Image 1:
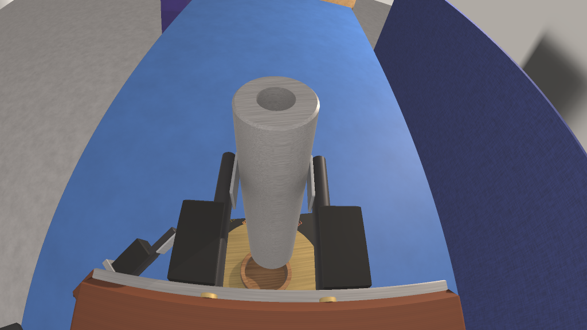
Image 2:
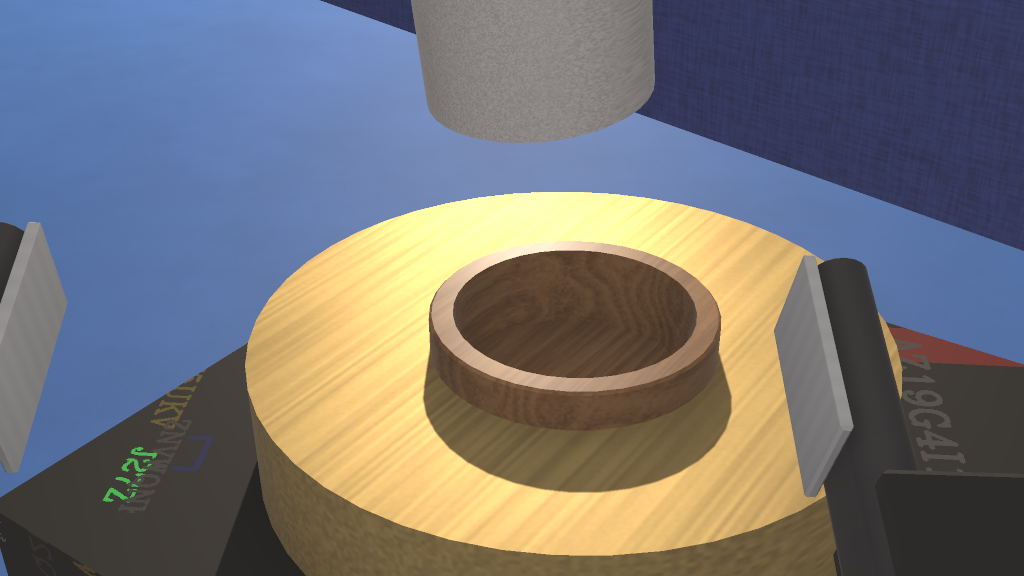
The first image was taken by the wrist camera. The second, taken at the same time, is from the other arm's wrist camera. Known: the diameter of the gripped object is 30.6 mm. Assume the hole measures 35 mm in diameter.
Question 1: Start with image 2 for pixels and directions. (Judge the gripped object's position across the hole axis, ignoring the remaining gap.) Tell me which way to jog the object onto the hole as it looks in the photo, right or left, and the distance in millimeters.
Right, 5.3 millimeters
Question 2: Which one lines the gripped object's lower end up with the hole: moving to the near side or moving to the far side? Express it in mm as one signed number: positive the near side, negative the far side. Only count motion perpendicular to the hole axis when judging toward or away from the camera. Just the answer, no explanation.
+4.8
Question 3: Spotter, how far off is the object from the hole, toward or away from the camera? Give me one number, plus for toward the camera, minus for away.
-4.8 mm
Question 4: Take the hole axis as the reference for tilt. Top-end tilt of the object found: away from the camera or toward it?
The top end is tilted 5° toward the camera.
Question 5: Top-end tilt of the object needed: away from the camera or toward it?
The top end needs tilting 5° away from the camera.
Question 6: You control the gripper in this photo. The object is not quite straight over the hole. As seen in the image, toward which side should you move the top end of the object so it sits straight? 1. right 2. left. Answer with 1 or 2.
1
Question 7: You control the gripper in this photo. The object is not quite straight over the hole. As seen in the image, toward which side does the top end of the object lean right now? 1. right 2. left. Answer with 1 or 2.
2
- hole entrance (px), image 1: [266, 271]
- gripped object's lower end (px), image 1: [271, 249]
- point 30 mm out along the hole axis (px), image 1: [271, 259]
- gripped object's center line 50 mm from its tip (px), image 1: [272, 215]
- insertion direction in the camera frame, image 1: [-0.20, 0.62, 0.76]
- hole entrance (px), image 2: [574, 308]
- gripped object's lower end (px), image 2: [540, 87]
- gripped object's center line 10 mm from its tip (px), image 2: [533, 17]
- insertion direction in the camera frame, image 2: [0.00, 0.86, 0.51]
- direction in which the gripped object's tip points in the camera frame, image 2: [0.10, 0.81, 0.57]
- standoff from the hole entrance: 31.7 mm
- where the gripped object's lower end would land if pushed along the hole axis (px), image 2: [538, 290]
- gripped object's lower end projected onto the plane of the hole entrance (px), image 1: [266, 263]
